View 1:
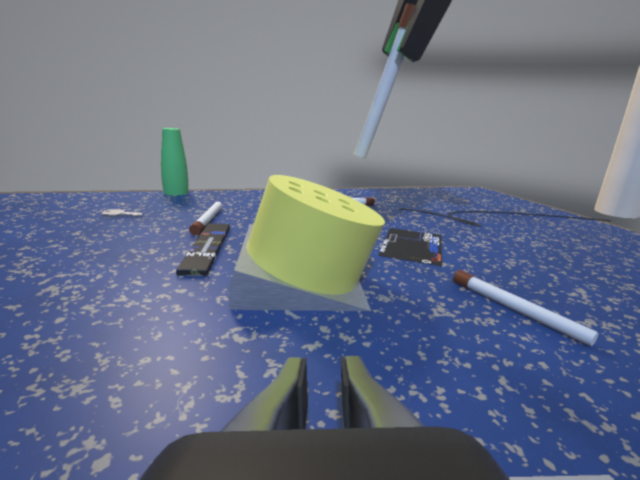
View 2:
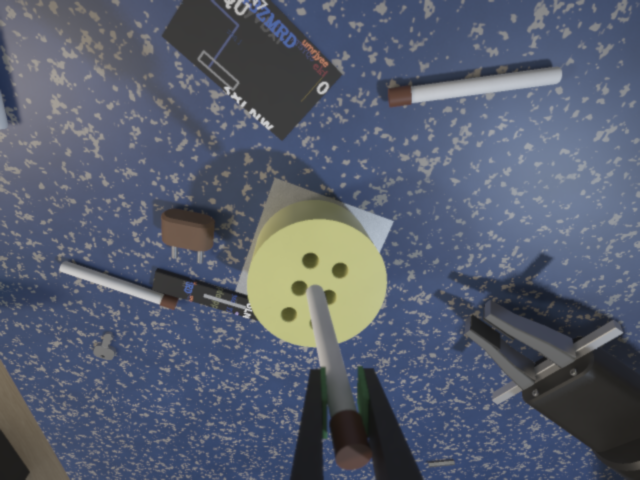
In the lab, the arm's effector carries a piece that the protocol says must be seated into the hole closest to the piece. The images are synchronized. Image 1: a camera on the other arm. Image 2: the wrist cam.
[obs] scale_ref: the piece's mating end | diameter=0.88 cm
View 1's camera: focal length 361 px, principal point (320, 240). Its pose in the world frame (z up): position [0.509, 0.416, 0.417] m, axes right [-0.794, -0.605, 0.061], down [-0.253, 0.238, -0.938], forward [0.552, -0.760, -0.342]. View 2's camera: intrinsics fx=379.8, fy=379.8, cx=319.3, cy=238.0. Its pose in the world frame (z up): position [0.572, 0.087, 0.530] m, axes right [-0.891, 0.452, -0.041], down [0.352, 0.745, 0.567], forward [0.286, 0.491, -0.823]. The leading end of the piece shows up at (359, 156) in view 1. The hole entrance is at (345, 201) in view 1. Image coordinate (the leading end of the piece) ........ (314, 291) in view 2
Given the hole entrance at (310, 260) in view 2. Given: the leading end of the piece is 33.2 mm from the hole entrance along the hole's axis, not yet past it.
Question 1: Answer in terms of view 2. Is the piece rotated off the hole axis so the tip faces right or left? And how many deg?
Left, 3 degrees

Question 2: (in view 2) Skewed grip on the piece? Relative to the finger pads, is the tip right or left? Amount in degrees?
Left, 7 degrees

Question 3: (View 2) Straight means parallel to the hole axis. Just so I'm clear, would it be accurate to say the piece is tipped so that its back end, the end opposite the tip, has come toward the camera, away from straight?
No

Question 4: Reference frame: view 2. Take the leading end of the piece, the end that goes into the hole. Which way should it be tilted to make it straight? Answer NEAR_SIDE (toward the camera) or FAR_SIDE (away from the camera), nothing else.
FAR_SIDE

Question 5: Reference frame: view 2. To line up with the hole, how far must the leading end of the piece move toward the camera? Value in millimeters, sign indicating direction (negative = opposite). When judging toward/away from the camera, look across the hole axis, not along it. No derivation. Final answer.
+3.4

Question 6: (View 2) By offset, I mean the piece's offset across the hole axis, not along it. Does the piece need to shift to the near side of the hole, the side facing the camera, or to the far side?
near
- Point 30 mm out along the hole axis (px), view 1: (361, 162)
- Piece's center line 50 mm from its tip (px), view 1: (387, 80)
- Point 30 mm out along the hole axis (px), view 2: (313, 282)
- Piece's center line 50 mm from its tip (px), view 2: (330, 358)
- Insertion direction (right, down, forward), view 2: [-0.07, -0.31, 0.95]
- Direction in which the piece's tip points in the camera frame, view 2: [-0.13, -0.39, 0.91]
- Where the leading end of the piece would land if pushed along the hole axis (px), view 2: (311, 266)
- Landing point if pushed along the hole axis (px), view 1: (341, 201)
